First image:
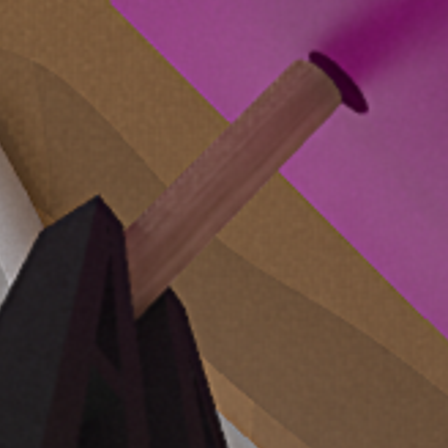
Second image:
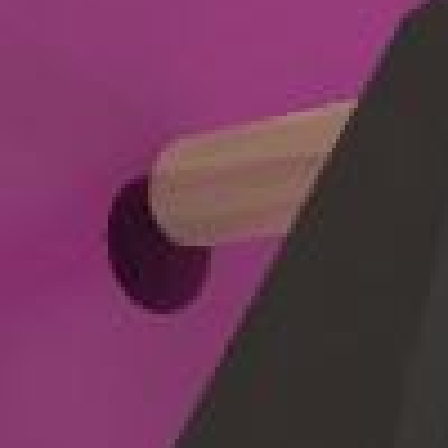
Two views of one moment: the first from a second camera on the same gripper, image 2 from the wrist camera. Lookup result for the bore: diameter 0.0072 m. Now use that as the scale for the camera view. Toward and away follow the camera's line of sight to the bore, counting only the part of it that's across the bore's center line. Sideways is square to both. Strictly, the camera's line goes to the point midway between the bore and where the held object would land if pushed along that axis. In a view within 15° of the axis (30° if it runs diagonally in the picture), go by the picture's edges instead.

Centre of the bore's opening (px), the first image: [338, 82]
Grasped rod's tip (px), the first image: [316, 83]
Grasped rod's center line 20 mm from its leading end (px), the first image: [165, 238]
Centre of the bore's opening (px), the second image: [158, 243]
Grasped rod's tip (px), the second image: [192, 192]
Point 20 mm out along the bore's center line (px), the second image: [433, 151]
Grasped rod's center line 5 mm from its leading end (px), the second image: [249, 180]
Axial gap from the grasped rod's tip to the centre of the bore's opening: 0.1 cm
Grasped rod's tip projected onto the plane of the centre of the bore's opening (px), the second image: [185, 194]
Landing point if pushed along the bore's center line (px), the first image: [320, 79]
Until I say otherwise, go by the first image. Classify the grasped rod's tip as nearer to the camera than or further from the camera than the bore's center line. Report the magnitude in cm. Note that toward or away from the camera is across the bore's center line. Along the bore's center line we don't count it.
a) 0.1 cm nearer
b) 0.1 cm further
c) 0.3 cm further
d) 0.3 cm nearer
c
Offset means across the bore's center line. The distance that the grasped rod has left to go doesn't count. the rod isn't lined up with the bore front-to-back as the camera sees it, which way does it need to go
forward, toward the camera
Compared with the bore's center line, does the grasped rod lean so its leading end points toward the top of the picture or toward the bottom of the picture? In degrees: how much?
Up, 3°
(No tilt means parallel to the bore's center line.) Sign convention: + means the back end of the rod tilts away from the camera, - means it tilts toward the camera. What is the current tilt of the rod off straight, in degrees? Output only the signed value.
-8
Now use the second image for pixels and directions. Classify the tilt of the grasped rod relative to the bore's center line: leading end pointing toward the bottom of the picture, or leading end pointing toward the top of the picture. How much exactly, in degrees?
Up, 5°
